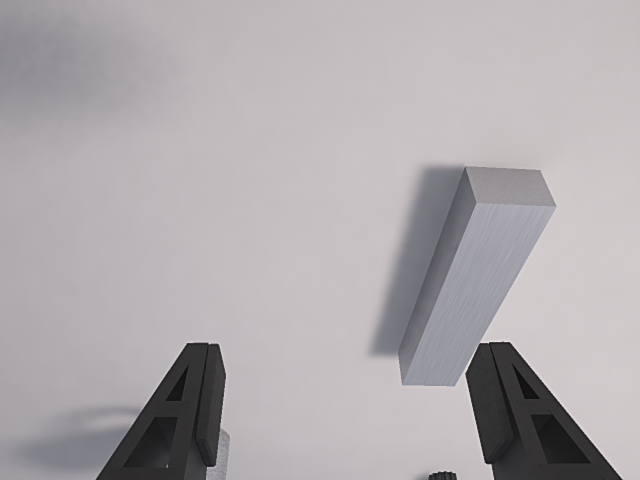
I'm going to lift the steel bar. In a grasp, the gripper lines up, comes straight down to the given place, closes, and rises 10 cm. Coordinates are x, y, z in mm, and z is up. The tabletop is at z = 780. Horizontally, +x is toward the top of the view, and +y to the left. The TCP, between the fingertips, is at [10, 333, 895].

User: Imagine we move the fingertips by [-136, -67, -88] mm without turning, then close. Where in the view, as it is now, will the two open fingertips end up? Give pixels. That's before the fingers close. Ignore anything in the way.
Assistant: [398, 338] and [507, 338]

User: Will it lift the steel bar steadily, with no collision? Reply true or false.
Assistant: false

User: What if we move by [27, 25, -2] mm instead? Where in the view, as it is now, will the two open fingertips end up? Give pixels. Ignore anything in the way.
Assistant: [84, 285] and [376, 285]

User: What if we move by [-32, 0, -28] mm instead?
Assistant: [246, 331] and [431, 330]
